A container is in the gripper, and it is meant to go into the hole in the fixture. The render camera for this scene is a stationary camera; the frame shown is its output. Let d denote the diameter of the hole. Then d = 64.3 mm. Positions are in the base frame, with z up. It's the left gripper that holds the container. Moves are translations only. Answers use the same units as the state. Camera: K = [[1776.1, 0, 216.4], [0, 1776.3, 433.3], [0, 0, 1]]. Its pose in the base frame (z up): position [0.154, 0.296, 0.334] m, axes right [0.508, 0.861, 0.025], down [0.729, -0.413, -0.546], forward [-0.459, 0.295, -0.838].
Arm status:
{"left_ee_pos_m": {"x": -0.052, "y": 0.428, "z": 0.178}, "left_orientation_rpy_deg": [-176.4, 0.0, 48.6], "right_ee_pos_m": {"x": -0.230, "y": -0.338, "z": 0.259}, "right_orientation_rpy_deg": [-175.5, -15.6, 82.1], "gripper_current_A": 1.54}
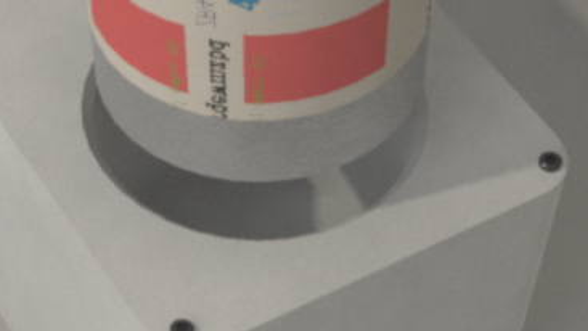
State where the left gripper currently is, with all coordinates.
{"x": -0.052, "y": 0.428, "z": 0.178}
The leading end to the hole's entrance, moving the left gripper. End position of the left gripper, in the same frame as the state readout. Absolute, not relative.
{"x": -0.052, "y": 0.428, "z": 0.167}
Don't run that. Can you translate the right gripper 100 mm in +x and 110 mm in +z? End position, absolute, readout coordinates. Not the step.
{"x": -0.130, "y": -0.338, "z": 0.369}
